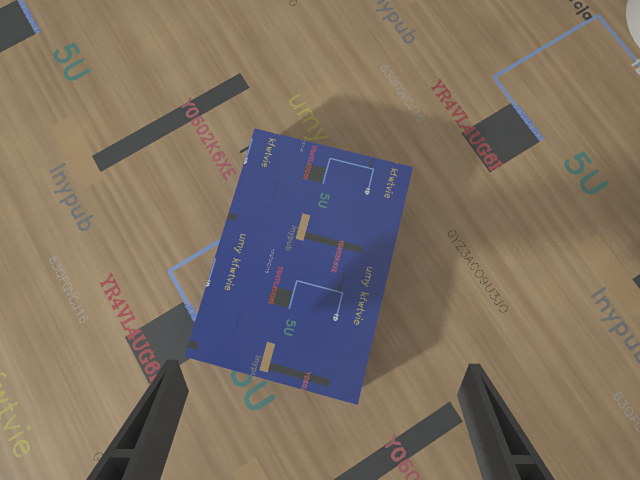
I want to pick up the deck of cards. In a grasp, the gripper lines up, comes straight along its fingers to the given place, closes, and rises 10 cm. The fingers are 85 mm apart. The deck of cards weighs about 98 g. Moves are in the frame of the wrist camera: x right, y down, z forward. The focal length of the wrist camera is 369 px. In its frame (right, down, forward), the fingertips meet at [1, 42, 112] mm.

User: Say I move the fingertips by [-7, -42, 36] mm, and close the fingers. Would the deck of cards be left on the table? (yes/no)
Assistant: no
